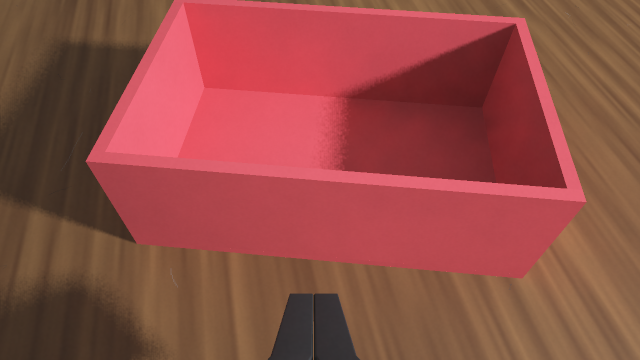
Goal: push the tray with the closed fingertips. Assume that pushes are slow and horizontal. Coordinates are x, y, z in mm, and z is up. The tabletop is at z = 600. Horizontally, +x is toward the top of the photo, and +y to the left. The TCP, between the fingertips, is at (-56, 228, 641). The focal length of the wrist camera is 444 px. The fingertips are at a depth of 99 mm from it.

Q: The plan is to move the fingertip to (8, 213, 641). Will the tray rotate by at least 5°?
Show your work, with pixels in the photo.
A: The push goes from (313, 340) to (362, 135).
In the photo, it goes mostly up.
The center of mass is at (336, 138). Projected to the push's height, it's at (339, 90).
The push's line passes right of the center of mass.
Pushing up, right of the center of mass, turns it counterclockwise.
Answer: Yes

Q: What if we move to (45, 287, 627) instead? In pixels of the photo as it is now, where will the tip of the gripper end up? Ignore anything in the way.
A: (161, 87)

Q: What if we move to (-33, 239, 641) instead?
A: (268, 249)

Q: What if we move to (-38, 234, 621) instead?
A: (289, 300)

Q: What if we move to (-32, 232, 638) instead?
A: (296, 250)
